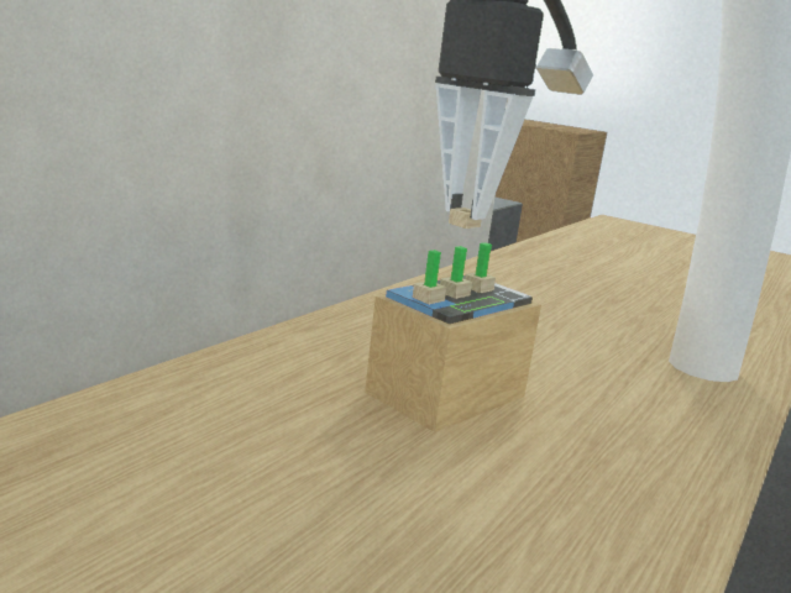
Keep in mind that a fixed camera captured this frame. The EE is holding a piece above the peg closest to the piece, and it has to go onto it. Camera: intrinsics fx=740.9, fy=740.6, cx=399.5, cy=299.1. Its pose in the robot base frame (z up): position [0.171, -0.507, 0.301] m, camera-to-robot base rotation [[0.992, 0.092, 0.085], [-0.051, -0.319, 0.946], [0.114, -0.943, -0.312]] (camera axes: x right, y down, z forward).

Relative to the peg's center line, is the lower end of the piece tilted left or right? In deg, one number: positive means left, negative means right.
0
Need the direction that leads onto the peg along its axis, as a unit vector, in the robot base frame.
[0.00, 0.00, -1.00]
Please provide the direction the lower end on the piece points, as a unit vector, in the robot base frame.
[0.00, 0.00, -1.00]
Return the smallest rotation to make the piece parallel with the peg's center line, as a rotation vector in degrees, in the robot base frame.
[0, 0, 0]
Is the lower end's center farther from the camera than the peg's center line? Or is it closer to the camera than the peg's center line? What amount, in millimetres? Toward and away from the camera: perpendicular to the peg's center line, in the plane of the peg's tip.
Hard to tell from this view: probably between 15 mm closer and 5 mm farther. A closer look or another angle would help.
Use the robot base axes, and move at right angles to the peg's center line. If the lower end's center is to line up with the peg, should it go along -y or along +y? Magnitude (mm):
Can't tell exactly from this view: probably between 6 mm -y and 11 mm +y. A closer look or another angle would help.
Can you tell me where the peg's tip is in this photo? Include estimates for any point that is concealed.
[461, 247]
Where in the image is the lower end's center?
[464, 225]
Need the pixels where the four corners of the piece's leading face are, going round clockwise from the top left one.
[447, 223], [463, 221], [480, 227], [465, 228]
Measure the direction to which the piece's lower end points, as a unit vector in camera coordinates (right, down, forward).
[-0.12, 0.94, 0.32]
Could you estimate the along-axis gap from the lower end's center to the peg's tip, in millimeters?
20 mm
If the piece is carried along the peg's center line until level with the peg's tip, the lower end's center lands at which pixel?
[461, 247]
